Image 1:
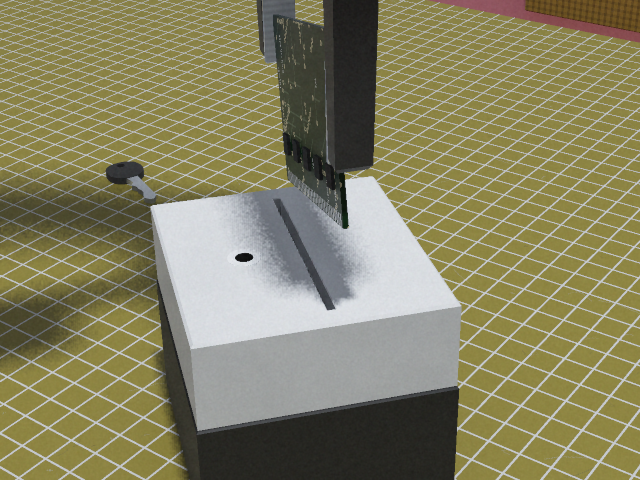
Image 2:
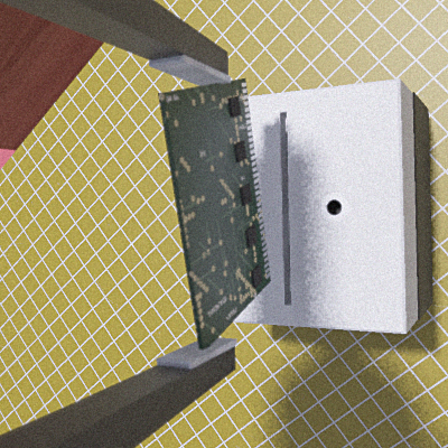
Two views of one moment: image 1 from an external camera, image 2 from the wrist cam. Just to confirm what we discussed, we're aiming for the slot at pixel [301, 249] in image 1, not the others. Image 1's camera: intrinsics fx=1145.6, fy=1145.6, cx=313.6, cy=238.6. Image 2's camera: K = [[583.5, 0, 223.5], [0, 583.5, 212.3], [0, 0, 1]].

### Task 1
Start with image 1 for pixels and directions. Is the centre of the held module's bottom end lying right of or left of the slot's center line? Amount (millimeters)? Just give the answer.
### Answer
4.5 mm right
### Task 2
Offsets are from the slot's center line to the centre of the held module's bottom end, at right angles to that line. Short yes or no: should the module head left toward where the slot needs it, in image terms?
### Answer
Yes
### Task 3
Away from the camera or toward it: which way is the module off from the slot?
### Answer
toward
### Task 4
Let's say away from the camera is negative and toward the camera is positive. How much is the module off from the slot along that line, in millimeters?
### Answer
+7.9 mm
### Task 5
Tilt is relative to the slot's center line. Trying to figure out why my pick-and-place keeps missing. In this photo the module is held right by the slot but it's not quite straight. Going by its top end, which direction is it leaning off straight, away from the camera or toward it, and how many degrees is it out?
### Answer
Away from the camera, 14.4°
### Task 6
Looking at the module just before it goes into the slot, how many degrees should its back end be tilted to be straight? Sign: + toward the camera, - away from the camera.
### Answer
+14.4°
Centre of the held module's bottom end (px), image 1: (315, 202)
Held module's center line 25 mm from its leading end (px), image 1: (308, 119)
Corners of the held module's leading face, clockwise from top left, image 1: (288, 180), (293, 180), (347, 227), (341, 228)
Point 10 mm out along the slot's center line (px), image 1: (301, 221)
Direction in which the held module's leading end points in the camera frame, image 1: [0.08, 0.96, 0.26]
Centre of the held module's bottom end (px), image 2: (256, 183)
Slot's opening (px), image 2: (285, 208)
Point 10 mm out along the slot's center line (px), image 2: (275, 208)
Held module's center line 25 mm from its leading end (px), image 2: (226, 202)
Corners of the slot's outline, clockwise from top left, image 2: (279, 113), (286, 113), (290, 303), (284, 303)
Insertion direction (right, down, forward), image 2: [0.44, -0.01, 0.90]
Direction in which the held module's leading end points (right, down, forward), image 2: [0.41, -0.27, 0.87]
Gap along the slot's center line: 20.8 mm
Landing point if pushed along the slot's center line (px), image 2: (278, 185)
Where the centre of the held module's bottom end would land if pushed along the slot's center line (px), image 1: (316, 261)
